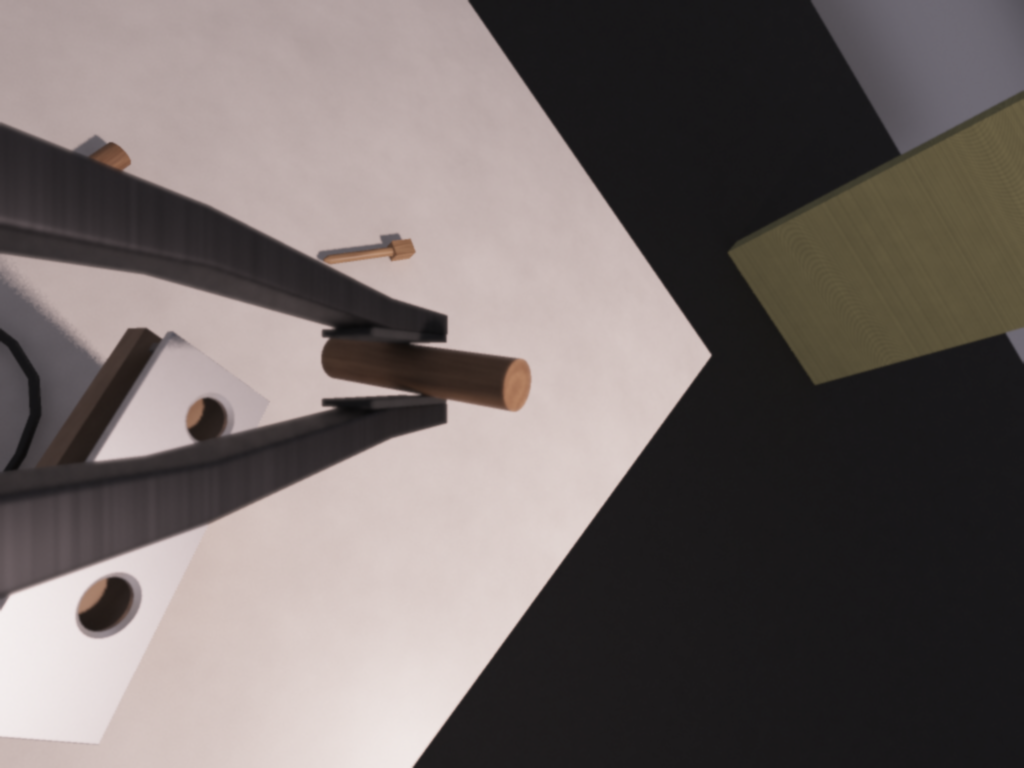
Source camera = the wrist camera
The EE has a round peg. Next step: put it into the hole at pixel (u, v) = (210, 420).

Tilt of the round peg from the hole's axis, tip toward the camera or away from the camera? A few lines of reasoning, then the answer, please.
Tip at (338, 356)
50 mm back along its center line: (462, 376)
If it were straight, that would be at (468, 355)
The difference has a component of 4.5 px toward the camera
At about 1.85 px/mm, that's 4.5 / 1.85 = 2.4 mm
Its rear end leans asin(2.4 / 50) = 3° that way, so its tip points away from the camera
Answer: away

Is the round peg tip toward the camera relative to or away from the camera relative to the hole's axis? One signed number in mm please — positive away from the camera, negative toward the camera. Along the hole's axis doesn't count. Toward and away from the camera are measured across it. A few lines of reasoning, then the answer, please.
Tip at (338, 356), hole at (210, 420)
Gap along the axis ≈ 45.1 mm
Pushed straight in, it lands at (244, 357)
Its miss has a component of 31.7 px away from the camera
Scale that way ≈ 2.49 px/mm
Offset = 31.7 / 2.49 = 12.7 mm
Answer: 12.7

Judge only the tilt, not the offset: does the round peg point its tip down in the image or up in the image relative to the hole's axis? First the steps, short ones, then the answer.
Tip at (338, 356)
50 mm back along its center line: (462, 376)
If it were straight, that would be at (468, 355)
The difference has a component of 21.5 px down in the image
At about 3.47 px/mm, that's 21.5 / 3.47 = 6.2 mm
Its rear end leans asin(6.2 / 50) = 7° that way, so its tip points up in the image
Answer: up

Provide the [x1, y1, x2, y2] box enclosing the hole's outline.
[189, 397, 230, 443]

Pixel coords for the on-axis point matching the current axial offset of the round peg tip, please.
(306, 426)
